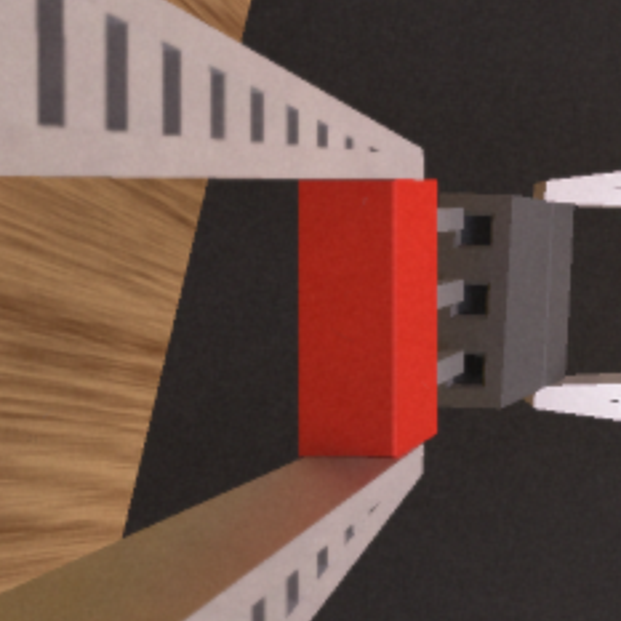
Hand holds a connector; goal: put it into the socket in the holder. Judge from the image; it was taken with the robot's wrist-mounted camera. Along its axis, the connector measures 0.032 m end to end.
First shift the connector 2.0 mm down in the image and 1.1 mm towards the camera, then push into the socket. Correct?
Not yet. Swing the connector's back end 4.2° up in the image, pivoting on its leading end. Then make that move, and push it straight in.
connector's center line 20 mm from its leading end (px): (391, 306)
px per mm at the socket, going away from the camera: 5.8
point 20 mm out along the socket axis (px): (413, 307)
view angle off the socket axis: 23.0°
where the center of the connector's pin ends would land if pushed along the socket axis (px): (462, 288)
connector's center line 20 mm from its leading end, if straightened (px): (392, 296)
